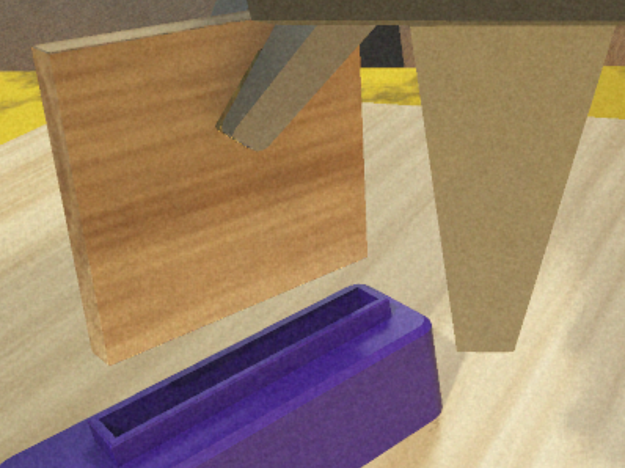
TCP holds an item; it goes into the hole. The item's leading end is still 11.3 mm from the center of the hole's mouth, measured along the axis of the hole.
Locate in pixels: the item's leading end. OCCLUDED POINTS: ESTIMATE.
(243, 300)
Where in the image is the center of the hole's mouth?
(249, 354)
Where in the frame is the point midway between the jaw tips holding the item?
(219, 132)
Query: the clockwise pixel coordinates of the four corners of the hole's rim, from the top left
(98, 419), (357, 287), (378, 298), (115, 437)
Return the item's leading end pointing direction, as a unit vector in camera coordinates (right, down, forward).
[-0.01, 0.90, 0.43]
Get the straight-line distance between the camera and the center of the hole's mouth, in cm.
17.0 cm
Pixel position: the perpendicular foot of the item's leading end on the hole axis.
(236, 302)
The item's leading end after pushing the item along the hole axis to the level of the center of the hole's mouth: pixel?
(256, 352)
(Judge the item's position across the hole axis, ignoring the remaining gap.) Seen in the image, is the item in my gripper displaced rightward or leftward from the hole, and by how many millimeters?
Rightward, 1.2 mm
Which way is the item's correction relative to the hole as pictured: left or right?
Left
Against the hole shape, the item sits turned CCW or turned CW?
CCW
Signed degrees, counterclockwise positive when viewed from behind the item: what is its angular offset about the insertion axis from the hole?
+4
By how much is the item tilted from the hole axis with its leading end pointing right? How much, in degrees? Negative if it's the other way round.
-7
